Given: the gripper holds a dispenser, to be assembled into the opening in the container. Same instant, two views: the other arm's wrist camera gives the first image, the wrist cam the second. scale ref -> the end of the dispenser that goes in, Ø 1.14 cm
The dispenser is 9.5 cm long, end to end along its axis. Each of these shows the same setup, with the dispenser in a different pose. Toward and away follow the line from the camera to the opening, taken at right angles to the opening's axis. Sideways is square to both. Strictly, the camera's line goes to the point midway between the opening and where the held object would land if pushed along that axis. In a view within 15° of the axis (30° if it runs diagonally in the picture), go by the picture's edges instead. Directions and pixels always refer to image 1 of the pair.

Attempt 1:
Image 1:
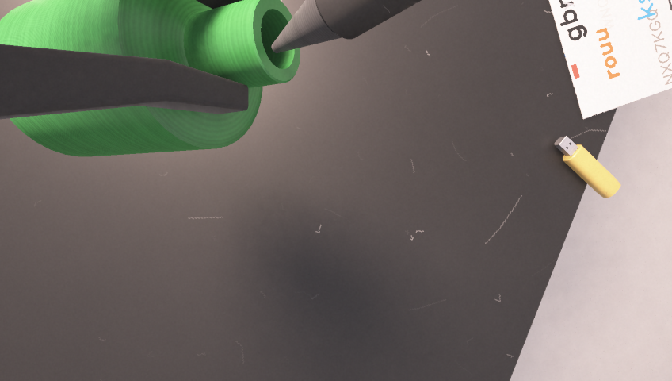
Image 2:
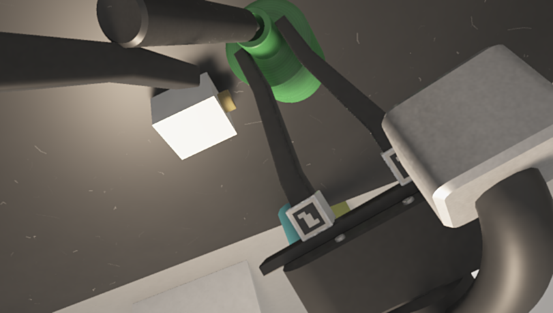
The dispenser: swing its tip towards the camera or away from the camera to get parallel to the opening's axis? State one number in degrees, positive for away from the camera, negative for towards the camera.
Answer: -10.7
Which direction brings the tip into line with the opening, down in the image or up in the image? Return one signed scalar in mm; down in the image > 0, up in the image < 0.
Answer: -1.7
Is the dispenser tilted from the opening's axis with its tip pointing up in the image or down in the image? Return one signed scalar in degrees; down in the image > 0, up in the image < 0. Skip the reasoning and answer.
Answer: +15.2

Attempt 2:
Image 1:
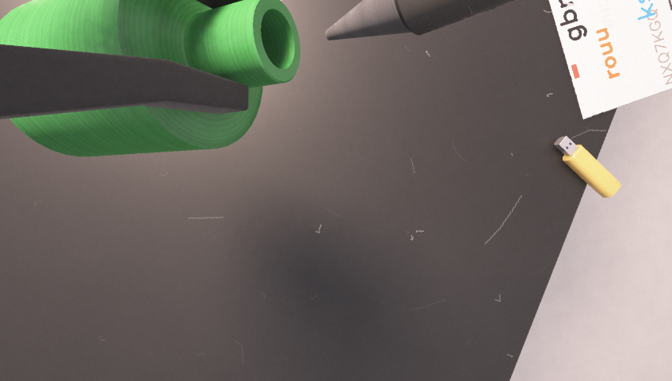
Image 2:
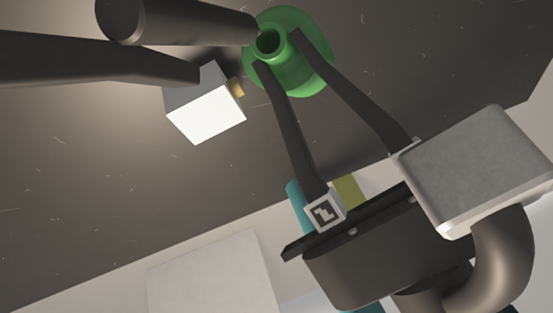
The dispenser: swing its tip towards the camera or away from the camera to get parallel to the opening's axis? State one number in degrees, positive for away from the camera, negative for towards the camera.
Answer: -5.7
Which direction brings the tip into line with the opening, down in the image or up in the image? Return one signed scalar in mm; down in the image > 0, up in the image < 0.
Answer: -1.2
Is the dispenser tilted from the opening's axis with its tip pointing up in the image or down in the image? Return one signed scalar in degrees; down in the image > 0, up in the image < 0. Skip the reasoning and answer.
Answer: +9.1

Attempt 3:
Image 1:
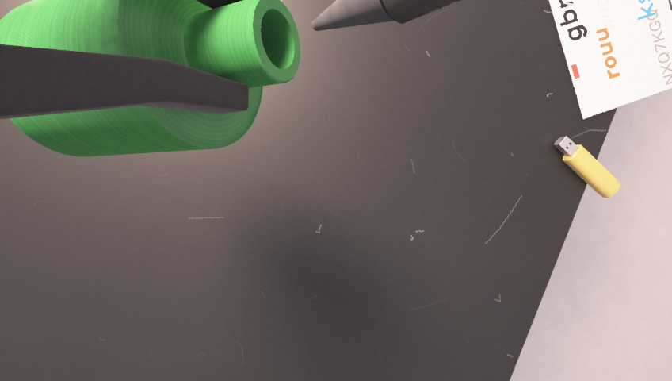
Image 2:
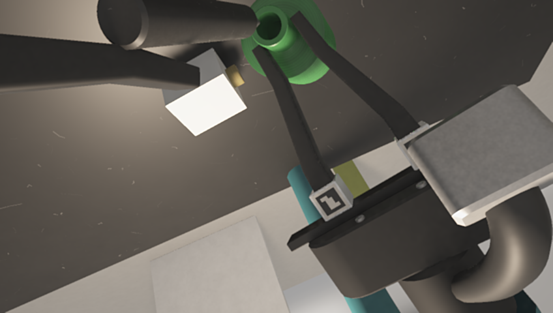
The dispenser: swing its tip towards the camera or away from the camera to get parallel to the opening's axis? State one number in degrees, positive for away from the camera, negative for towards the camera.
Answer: -6.1
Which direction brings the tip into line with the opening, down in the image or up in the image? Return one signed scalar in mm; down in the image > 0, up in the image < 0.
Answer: +1.2
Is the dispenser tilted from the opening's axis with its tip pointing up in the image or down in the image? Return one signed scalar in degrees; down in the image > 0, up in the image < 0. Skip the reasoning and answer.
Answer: +9.8

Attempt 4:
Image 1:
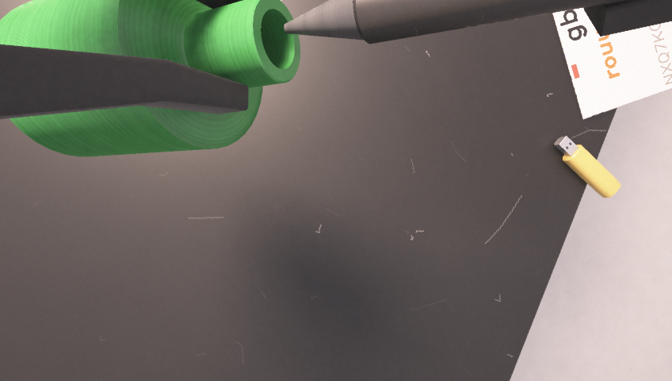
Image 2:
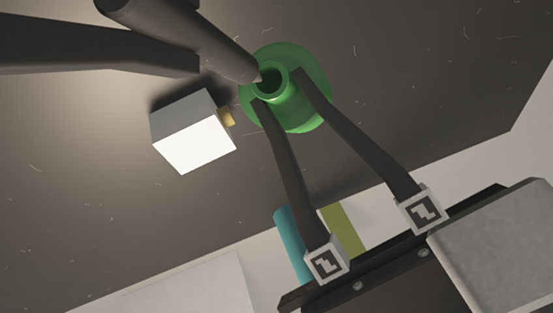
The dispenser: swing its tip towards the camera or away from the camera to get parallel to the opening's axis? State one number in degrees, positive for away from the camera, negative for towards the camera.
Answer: +3.6
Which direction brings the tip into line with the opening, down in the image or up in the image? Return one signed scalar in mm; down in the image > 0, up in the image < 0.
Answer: +2.0
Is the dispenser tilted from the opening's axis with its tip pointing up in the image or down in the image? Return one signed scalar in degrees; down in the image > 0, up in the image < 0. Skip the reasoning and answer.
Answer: -0.7

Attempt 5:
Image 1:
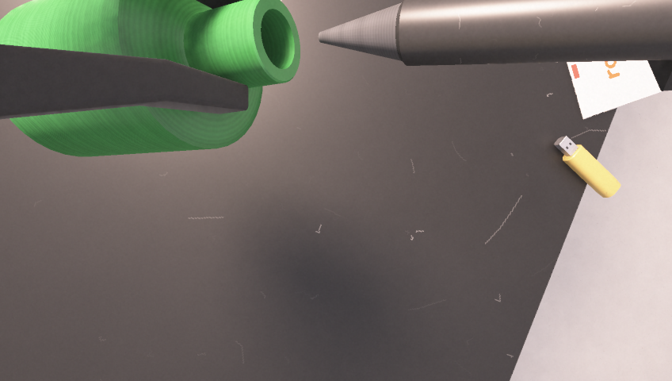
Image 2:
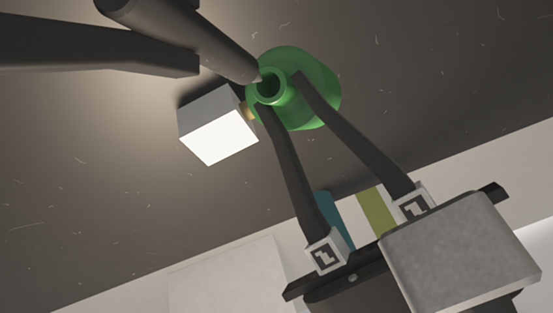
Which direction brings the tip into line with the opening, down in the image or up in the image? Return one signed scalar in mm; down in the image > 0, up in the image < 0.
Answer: -1.3
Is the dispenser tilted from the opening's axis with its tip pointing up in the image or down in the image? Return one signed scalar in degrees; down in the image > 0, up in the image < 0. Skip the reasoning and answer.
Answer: -6.6

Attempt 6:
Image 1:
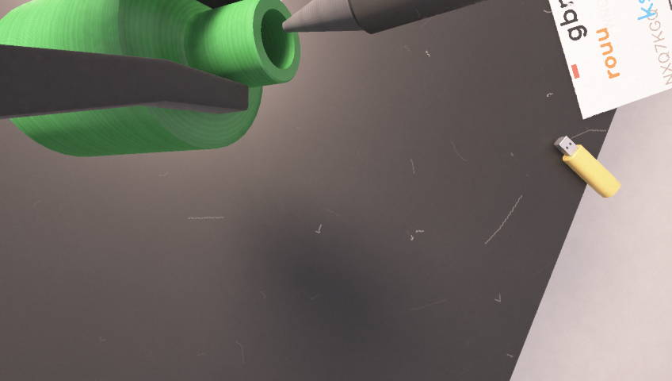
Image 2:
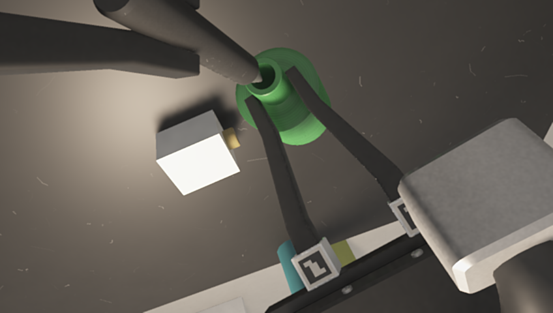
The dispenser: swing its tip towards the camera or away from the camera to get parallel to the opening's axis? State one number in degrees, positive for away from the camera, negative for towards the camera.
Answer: -2.9
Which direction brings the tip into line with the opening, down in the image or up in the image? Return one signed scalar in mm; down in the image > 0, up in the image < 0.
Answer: +2.3
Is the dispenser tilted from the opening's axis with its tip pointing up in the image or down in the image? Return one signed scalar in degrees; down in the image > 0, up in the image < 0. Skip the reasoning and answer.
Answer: +4.9
